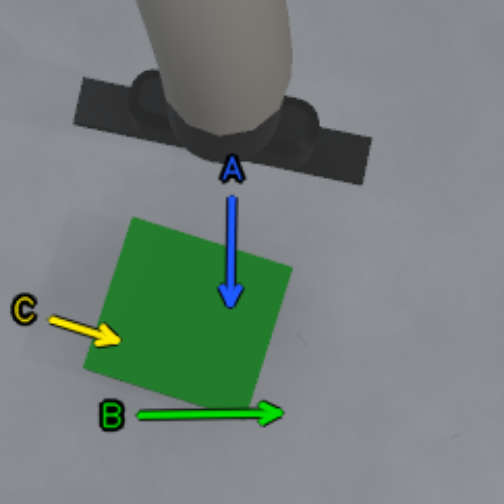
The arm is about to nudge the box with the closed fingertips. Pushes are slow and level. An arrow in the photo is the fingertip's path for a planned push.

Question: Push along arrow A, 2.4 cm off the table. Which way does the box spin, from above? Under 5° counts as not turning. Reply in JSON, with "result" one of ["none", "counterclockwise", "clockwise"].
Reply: {"result": "clockwise"}
